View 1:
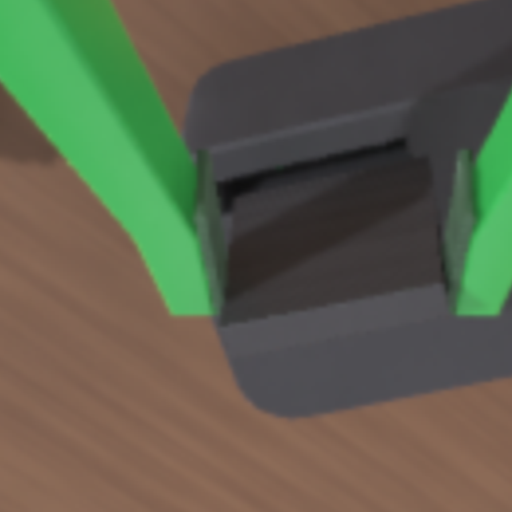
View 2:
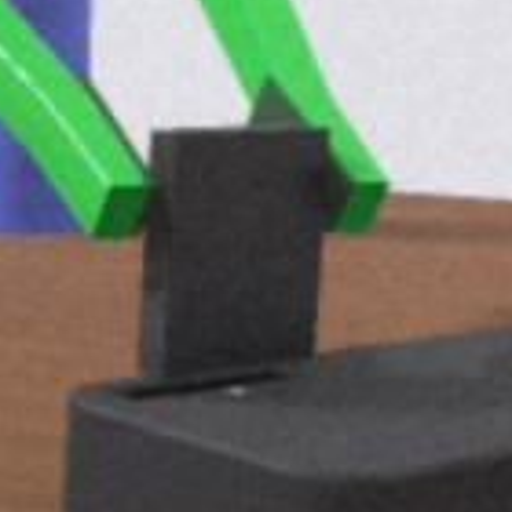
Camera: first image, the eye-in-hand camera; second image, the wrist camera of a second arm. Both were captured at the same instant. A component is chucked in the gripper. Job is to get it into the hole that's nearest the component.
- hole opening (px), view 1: [311, 180]
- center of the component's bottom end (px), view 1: [335, 190]
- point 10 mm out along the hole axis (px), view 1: [310, 211]
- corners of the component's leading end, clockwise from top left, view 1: [235, 196], [428, 154], [435, 184], [245, 225]
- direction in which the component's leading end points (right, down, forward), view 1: [0.00, -0.62, 0.78]
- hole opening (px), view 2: [203, 383]
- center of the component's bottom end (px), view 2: [227, 365]
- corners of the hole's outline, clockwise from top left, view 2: [107, 390], [263, 368], [293, 376], [137, 399]
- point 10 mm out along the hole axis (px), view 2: [206, 317]
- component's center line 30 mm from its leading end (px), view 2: [240, 165]
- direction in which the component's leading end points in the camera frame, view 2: [-0.04, 0.98, 0.17]
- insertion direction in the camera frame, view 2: [-0.03, 0.99, 0.15]
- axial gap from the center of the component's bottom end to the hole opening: 2.7 mm
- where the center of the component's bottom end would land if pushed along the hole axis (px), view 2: [226, 382]
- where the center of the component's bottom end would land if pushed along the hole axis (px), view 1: [335, 182]
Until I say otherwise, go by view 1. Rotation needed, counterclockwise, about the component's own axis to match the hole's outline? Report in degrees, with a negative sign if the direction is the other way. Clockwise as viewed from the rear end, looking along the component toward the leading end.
0
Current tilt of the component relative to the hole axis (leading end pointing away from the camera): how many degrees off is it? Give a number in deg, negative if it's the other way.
-1
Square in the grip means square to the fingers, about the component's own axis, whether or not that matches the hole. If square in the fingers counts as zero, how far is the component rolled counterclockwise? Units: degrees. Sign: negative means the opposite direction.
14
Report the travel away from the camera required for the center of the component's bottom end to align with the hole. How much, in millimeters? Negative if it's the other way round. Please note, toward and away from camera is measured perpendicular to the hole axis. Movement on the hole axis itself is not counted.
-0.3
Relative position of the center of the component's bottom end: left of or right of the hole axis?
right
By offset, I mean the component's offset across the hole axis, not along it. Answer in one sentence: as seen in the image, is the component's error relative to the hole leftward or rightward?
Its error is rightward.
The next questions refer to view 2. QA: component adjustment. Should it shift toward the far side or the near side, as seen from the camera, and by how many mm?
Near side, 1.6 mm
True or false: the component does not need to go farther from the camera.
True
